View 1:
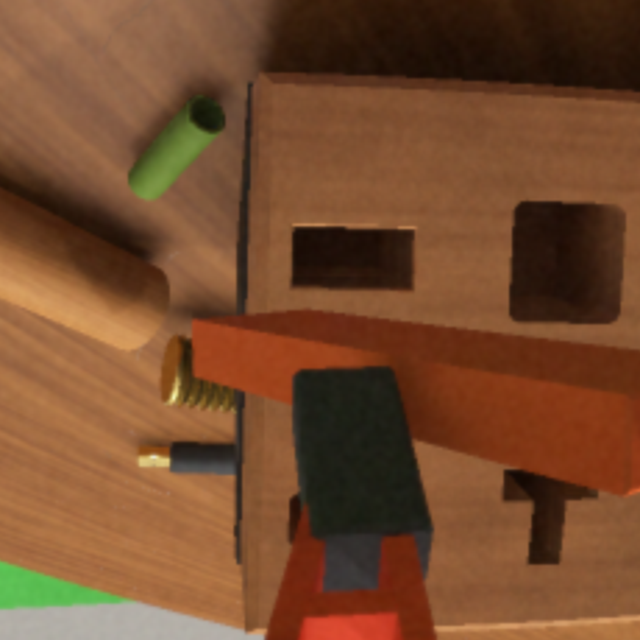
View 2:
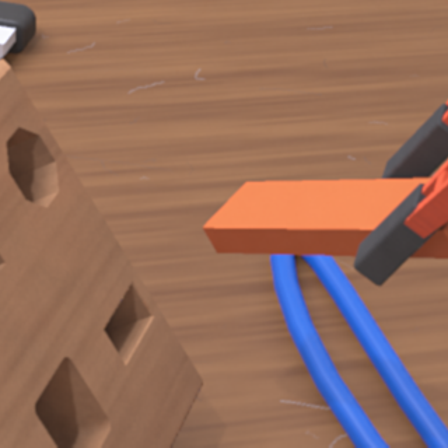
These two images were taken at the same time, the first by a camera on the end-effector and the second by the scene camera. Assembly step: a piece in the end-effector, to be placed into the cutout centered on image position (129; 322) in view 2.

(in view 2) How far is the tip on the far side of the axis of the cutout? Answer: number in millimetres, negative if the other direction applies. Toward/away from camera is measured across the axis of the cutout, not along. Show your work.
Tip at (230, 217), cutout at (129, 322)
Gap along the axis ≈ 27.1 mm
Pushed straight in, it lands at (134, 252)
Its miss has a component of 27.5 px farther from the camera
Scale that way ≈ 2.29 px/mm
Offset = 27.5 / 2.29 = 12.0 mm
So: 12.0
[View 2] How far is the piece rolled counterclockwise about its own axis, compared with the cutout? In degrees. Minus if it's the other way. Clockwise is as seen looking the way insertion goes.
3
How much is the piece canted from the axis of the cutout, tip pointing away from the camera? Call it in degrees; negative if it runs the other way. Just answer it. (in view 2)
22
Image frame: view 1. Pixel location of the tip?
(250, 341)
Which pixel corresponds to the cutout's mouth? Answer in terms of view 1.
(353, 257)
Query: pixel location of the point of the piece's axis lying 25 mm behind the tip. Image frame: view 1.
(355, 362)
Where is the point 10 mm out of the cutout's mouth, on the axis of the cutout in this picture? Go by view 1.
(362, 264)
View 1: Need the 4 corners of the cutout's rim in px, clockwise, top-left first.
(293, 225), (414, 229), (412, 289), (291, 286)
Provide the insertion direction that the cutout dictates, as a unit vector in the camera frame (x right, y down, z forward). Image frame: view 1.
[-0.04, -0.11, 0.99]
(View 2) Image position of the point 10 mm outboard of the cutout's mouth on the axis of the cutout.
(165, 310)
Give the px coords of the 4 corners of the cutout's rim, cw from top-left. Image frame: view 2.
(132, 282), (153, 315), (125, 363), (104, 329)
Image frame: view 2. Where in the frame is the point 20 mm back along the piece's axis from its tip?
(291, 217)
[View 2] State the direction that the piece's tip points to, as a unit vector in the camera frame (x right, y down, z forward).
[-0.68, 0.08, 0.73]
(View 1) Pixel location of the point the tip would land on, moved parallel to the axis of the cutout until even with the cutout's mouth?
(244, 311)
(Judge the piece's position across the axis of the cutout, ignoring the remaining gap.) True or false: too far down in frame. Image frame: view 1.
True
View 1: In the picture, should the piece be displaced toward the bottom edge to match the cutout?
No
